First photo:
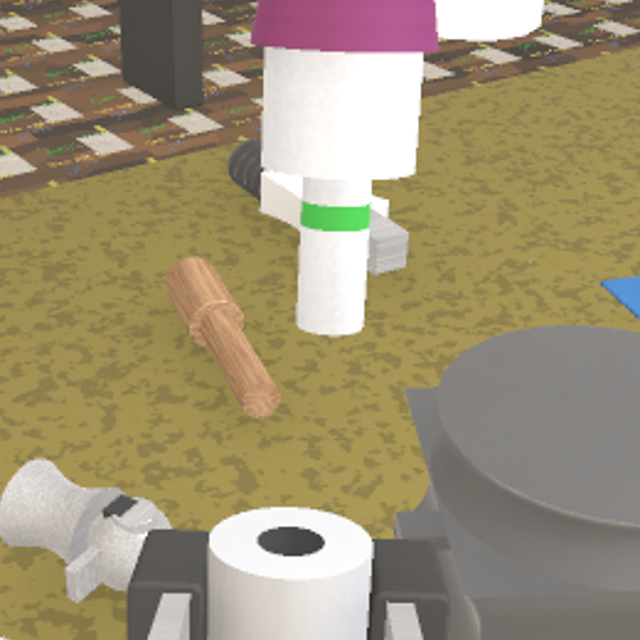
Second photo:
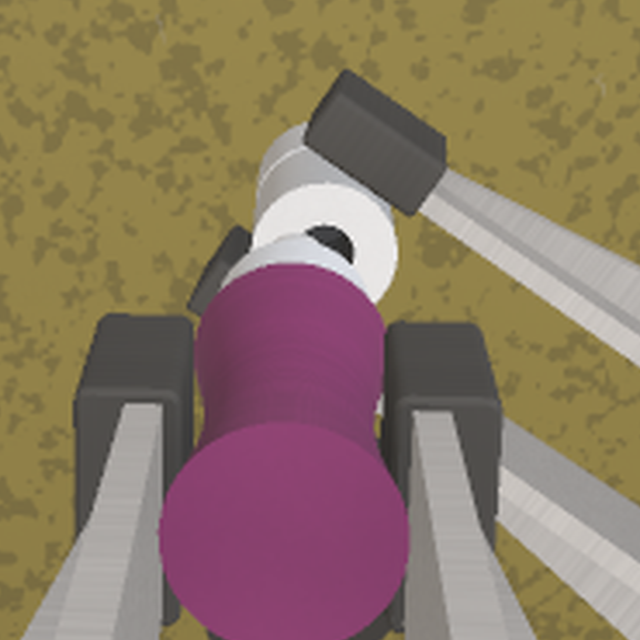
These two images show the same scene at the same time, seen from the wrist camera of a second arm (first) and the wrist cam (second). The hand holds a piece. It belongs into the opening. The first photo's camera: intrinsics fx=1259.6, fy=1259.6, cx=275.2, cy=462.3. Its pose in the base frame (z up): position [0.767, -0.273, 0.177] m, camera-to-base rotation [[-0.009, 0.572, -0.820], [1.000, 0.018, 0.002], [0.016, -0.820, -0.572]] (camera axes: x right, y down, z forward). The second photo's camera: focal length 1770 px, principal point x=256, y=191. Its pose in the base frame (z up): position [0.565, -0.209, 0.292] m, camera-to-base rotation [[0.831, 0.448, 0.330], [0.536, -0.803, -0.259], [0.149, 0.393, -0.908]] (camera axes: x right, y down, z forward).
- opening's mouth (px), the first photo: x=290, y=541
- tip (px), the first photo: x=329, y=326
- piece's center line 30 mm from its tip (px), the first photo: x=344, y=49
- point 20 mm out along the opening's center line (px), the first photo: x=297, y=377
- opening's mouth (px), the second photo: x=324, y=253
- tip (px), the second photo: x=295, y=263
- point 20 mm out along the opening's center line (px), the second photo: x=326, y=305
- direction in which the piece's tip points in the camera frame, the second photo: [0.03, -0.27, 0.96]
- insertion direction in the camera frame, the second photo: [0.03, -0.27, 0.96]
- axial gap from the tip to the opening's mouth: 24.0 mm
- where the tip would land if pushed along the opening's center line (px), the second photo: x=296, y=205
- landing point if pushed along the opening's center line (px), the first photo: x=319, y=518

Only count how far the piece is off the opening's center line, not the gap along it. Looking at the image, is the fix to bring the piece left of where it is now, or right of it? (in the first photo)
The fix is to bring it left.

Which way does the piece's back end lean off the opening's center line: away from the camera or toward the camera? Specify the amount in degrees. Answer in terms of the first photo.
away, 1 degree

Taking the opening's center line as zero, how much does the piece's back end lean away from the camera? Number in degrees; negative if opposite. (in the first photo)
1

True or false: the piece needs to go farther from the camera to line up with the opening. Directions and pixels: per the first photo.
False

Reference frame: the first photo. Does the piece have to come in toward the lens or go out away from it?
in

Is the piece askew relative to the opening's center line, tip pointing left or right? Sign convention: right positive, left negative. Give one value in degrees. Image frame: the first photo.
0
